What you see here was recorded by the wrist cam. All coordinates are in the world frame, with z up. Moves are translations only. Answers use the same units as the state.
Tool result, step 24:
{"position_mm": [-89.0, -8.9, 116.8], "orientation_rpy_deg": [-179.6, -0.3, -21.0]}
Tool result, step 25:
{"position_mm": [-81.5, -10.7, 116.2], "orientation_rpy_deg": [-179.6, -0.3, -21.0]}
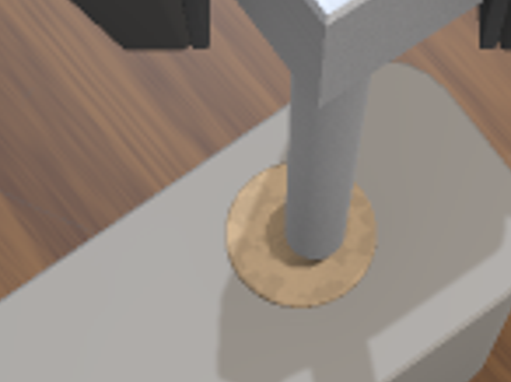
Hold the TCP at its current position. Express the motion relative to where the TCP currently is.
[0.0, 0.0, 0.0]
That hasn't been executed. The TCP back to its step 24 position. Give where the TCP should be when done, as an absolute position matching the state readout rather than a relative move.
[-89.0, -8.9, 116.8]
